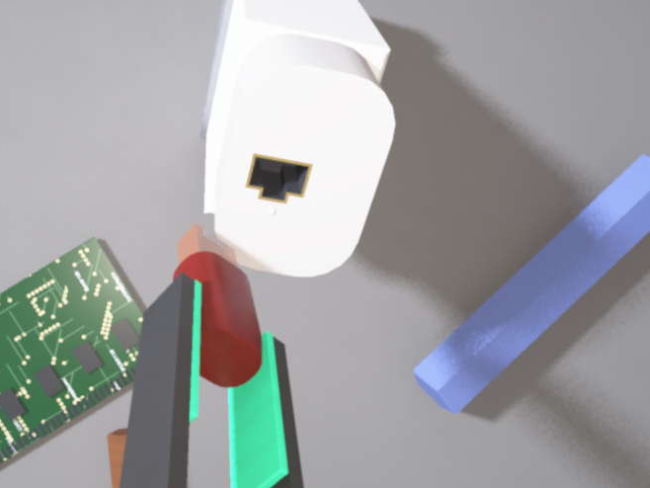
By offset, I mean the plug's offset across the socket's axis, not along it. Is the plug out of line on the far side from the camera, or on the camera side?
On the far side from the camera, 15.5 mm.
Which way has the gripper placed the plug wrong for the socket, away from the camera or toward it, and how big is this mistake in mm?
Away from the camera, 15.5 mm.
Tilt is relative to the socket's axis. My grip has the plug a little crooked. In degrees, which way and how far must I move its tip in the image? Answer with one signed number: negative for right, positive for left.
-5°
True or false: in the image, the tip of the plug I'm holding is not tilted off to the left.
False
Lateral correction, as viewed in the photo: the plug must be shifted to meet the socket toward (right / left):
Right
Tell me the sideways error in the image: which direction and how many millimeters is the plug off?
Left, 17.3 mm
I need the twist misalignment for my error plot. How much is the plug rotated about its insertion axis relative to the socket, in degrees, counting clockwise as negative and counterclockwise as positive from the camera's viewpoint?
-29°
